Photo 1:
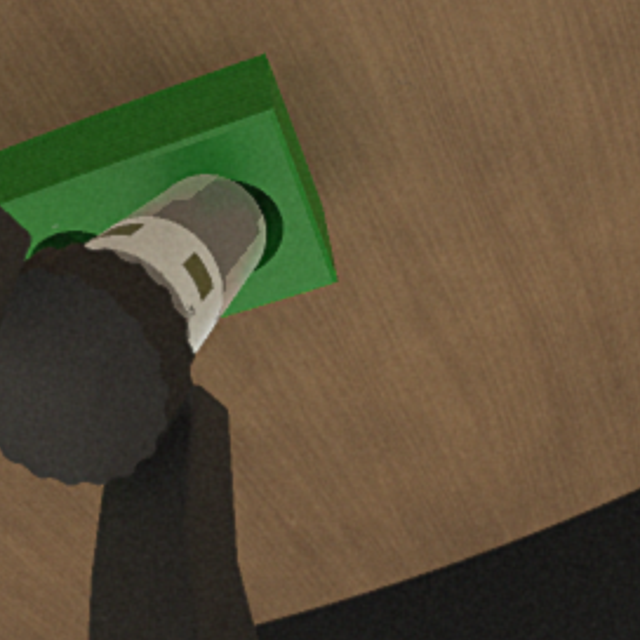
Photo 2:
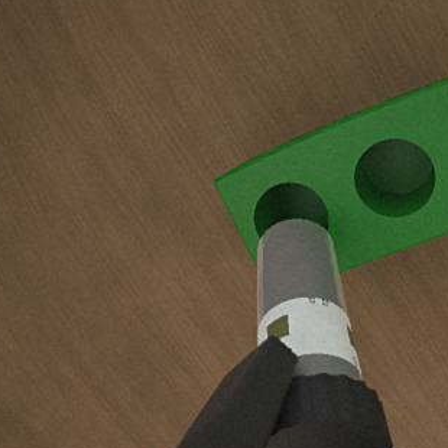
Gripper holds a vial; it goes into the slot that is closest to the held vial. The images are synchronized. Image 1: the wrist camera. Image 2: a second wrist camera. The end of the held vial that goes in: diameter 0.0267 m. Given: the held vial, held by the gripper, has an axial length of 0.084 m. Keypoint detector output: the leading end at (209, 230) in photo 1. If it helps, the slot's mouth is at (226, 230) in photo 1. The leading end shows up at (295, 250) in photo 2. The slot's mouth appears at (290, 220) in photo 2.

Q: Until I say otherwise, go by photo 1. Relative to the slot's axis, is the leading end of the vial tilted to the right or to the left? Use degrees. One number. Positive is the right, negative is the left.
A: 14.1

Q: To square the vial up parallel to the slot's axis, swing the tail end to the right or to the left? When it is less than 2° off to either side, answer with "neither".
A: right

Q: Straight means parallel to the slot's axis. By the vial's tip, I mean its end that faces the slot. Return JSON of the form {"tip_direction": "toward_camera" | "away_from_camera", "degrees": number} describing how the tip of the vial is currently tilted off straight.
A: {"tip_direction": "away_from_camera", "degrees": 16.1}

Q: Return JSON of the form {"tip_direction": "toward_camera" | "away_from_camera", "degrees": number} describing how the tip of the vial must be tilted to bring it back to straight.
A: {"tip_direction": "toward_camera", "degrees": 16.1}

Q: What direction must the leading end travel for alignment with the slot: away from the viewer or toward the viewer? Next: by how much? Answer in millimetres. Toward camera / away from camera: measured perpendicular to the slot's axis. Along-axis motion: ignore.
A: 7.4 mm away

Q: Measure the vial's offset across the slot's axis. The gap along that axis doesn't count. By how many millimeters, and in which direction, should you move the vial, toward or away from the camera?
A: 7.4 mm away from the camera

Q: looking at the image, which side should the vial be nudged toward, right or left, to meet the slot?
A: right

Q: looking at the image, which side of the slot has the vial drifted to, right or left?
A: left
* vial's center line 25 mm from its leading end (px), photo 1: (178, 261)
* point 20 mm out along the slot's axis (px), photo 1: (226, 276)
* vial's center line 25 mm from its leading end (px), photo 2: (300, 296)
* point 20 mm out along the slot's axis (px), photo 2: (277, 237)
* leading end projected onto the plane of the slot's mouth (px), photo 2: (302, 239)
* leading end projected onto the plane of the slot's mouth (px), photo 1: (210, 204)

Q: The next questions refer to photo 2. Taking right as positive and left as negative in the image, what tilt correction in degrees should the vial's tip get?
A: 13.8°

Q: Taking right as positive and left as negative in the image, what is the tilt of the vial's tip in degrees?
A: -13.8°

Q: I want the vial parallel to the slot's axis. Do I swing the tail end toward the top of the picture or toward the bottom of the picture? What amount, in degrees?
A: 15.8° up

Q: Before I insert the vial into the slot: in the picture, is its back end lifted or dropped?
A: Dropped
